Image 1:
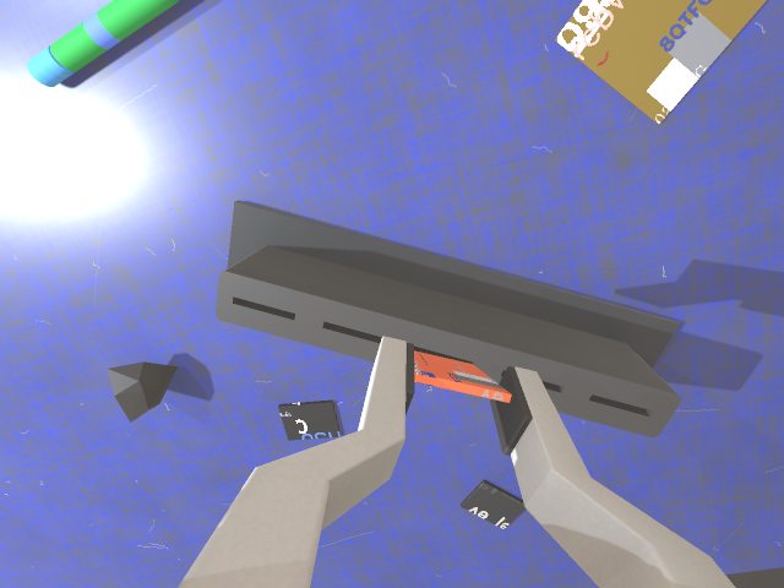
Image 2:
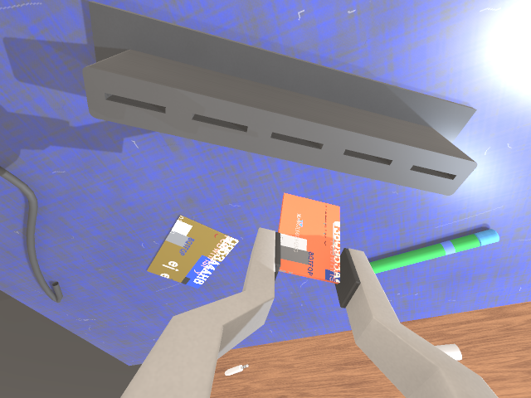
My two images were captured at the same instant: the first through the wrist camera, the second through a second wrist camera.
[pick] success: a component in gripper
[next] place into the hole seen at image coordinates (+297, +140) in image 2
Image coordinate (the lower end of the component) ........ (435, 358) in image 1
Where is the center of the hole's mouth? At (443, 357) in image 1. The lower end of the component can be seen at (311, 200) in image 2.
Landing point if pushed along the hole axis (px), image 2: (304, 167)
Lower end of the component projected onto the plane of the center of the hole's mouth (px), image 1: (433, 323)
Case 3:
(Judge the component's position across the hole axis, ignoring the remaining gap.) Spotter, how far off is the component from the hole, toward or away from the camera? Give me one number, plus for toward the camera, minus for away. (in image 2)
-15.1 mm
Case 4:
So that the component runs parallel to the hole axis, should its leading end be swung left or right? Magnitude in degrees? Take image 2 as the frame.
13 deg left
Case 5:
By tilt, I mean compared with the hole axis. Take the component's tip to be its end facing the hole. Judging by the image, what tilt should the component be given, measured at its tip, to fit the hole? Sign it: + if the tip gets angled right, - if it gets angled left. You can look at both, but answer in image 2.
-13°
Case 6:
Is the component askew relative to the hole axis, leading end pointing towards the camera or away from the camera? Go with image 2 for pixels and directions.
Towards
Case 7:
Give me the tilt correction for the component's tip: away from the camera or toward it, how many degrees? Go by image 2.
Away from the camera, 16°
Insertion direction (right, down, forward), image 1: [0.08, -0.35, 0.93]
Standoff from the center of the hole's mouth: 26.4 mm
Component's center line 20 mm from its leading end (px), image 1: (449, 374)
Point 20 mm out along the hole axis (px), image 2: (302, 162)
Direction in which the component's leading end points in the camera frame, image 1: [-0.07, -0.04, 1.00]
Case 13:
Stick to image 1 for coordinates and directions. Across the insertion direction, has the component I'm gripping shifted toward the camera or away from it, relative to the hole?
It has shifted toward the camera.
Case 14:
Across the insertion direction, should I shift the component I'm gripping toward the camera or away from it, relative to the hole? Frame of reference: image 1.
I should shift it away from the camera.
